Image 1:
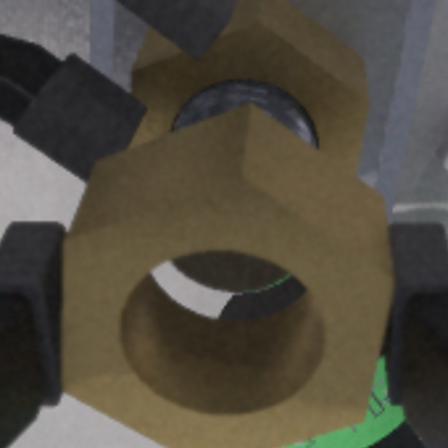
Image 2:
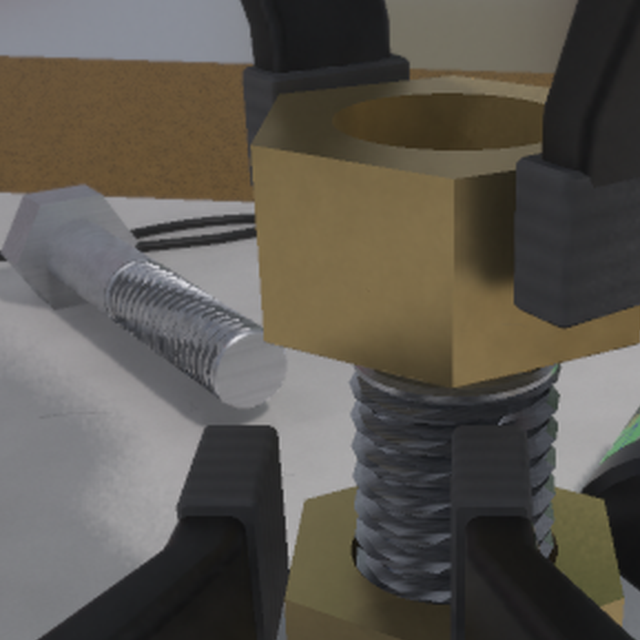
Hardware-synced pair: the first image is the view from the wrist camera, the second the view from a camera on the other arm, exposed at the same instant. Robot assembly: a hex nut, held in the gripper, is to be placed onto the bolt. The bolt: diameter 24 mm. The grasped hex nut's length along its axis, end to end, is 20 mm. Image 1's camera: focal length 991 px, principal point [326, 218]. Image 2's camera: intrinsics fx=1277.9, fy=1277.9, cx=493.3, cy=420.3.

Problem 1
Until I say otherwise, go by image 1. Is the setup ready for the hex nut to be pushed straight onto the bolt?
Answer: Yes. It's lined up and straight, so slide it straight on.
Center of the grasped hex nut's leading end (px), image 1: [233, 247]
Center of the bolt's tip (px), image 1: [234, 229]
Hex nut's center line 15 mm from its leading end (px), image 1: [226, 311]
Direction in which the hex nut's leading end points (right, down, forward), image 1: [-0.02, -0.51, 0.86]
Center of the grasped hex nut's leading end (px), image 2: [453, 305]
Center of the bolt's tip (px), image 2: [455, 347]
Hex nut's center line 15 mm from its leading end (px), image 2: [453, 171]
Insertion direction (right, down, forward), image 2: [-0.02, 0.90, 0.45]
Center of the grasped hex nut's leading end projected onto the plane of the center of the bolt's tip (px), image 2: [453, 347]
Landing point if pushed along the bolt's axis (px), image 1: [236, 229]
